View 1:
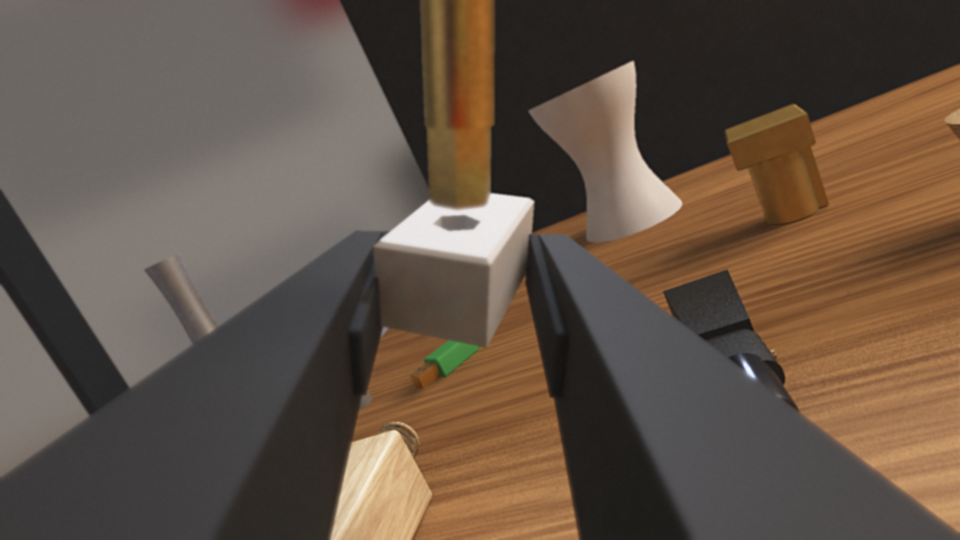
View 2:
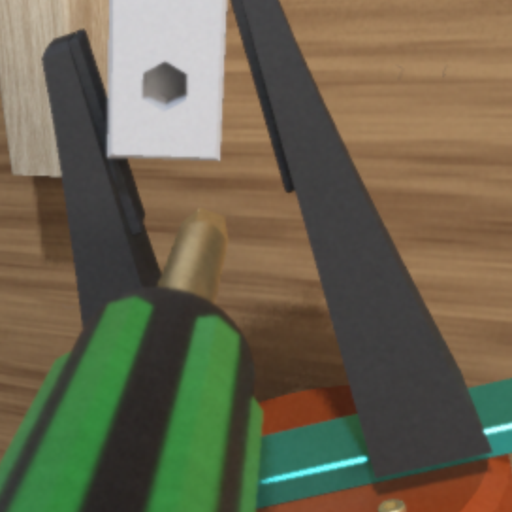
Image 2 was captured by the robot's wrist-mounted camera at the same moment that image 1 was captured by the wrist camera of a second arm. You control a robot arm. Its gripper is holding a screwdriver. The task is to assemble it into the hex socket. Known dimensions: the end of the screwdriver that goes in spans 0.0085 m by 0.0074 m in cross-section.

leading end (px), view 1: (460, 202)
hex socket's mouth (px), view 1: (457, 222)
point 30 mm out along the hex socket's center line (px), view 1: (459, 41)
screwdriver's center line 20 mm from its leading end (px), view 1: (458, 37)
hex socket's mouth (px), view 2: (164, 86)
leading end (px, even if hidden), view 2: (205, 231)
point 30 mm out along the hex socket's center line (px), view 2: (153, 129)
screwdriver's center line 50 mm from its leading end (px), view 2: (175, 330)
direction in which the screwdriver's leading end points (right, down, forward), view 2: [0.18, -0.28, 0.94]
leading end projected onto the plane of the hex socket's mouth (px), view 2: (206, 209)
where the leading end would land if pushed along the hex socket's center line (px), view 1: (459, 283)
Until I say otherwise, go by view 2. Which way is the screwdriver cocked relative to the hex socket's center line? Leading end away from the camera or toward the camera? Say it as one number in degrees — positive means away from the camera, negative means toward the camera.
3
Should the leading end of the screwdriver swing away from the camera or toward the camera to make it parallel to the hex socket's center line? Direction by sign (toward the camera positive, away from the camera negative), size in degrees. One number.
3
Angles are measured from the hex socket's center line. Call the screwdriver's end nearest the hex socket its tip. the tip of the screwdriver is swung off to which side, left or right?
right
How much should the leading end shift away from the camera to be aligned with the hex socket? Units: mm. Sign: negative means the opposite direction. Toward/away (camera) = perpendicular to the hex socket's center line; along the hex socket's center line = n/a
-21
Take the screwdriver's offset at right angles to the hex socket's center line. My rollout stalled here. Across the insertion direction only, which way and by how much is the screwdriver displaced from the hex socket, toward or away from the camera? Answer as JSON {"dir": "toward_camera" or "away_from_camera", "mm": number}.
{"dir": "away_from_camera", "mm": 21}
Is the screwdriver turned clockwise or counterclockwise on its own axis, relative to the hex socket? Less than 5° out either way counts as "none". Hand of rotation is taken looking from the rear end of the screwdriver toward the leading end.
counterclockwise
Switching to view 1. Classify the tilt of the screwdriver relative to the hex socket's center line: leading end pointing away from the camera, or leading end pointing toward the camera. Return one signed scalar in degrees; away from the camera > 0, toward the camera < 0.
-4
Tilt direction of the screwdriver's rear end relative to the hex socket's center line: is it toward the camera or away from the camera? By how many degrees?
away, 4°
